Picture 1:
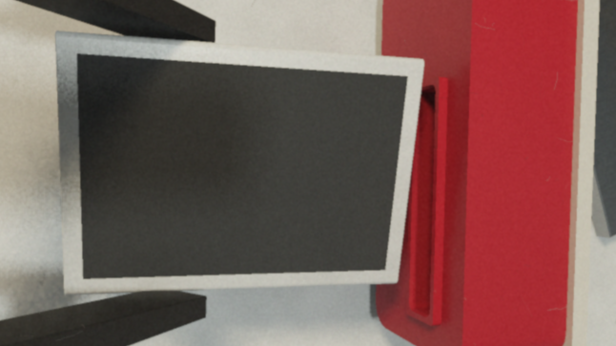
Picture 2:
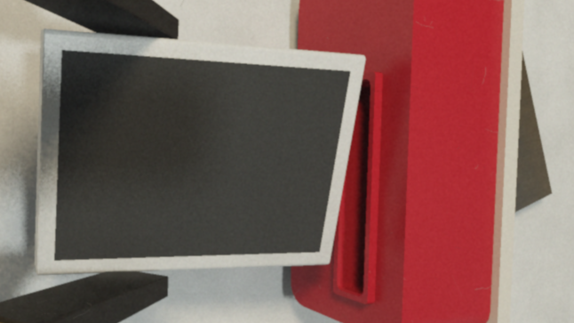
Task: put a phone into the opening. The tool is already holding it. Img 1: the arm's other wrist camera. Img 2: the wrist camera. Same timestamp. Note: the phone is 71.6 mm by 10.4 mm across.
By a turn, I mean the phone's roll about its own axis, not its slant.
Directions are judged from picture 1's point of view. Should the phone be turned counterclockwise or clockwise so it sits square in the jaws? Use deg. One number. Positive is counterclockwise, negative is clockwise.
12
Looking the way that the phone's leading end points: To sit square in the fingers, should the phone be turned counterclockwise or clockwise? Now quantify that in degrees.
12 deg counterclockwise
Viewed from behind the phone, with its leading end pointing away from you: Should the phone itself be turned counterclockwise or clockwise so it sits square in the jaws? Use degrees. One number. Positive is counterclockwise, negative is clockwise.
12
